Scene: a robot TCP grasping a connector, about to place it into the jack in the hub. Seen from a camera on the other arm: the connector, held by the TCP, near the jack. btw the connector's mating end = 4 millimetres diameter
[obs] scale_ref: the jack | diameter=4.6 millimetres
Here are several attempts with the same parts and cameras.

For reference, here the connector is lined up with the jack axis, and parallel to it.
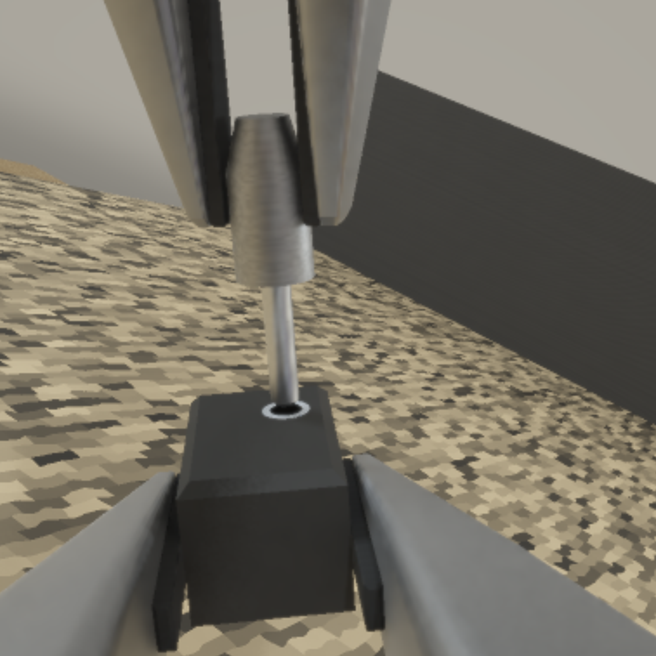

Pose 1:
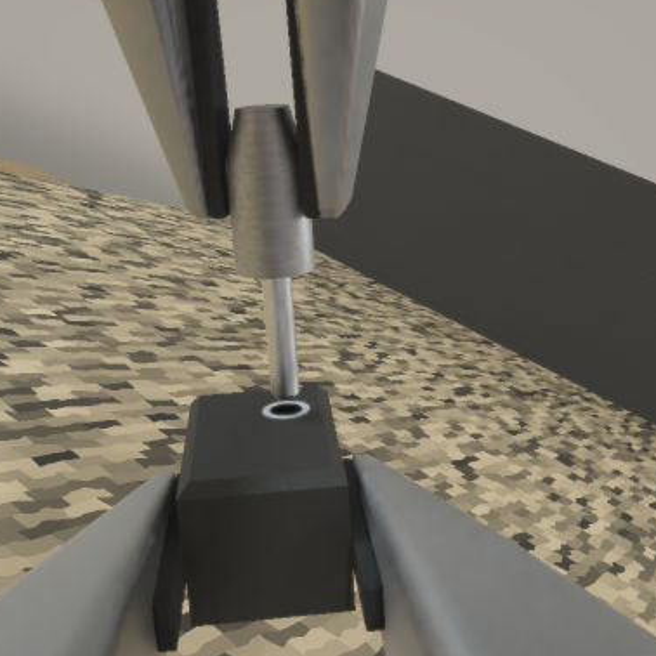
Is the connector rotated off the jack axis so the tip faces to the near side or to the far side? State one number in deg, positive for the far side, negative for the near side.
0.0
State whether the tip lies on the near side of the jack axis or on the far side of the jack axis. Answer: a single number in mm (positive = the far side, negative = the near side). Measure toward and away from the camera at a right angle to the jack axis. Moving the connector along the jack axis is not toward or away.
0
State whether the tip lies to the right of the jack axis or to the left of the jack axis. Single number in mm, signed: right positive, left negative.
0
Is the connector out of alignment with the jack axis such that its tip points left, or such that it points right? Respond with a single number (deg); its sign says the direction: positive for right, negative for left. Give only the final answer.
0.1
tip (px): (285, 395)
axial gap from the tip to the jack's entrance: 2 mm

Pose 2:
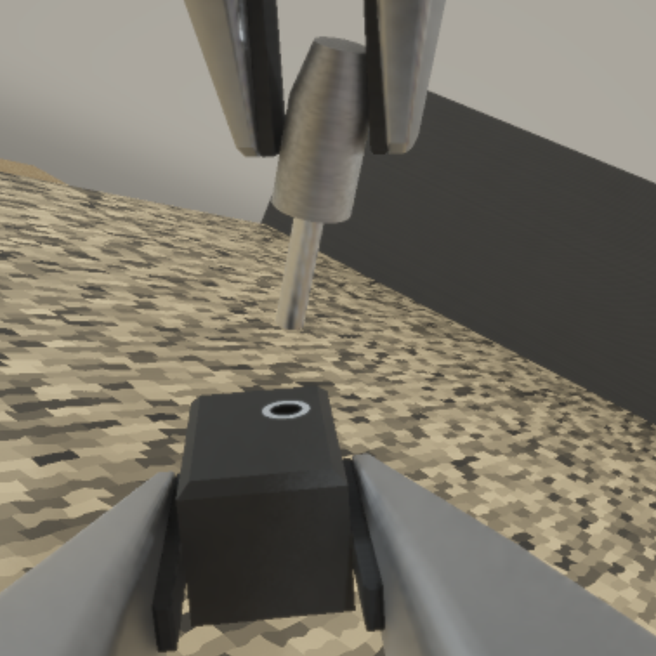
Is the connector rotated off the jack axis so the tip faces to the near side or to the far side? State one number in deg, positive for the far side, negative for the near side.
11.6
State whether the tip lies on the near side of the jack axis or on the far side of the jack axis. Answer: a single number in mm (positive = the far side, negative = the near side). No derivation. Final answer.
4
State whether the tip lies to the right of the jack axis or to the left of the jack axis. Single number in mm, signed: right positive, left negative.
1
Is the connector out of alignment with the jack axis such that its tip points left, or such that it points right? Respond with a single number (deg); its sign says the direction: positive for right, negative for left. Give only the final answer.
-13.3
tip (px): (288, 326)
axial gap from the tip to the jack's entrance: 11 mm

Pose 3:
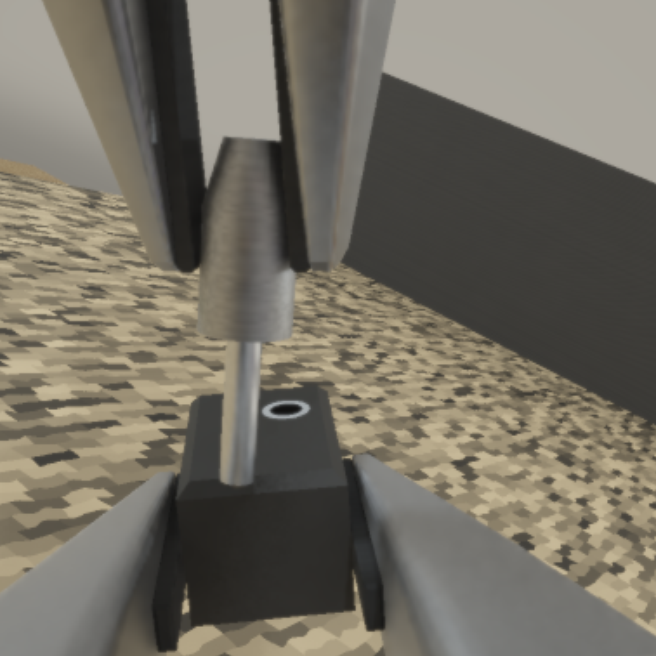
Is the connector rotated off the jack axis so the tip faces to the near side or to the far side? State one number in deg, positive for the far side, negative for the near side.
-4.8
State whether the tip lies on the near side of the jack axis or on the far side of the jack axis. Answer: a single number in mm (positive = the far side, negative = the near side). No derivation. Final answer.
-24
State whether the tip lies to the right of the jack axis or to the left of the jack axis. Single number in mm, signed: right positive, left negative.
-7
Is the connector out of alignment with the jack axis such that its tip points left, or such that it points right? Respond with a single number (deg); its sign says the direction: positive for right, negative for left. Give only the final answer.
-8.2
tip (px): (236, 484)
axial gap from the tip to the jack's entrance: 1 mm

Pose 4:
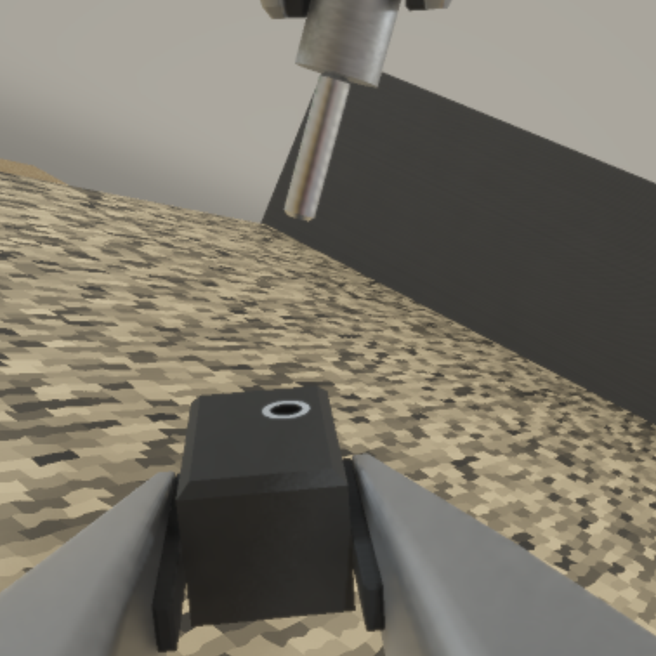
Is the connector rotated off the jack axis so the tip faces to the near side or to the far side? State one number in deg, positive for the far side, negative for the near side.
-5.4
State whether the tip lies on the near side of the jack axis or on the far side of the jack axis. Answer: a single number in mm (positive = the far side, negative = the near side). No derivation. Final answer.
-5
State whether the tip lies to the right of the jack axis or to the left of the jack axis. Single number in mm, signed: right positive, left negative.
4
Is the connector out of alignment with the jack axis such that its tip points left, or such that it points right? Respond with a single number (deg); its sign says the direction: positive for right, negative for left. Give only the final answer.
-19.2
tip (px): (298, 217)
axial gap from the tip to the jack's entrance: 28 mm
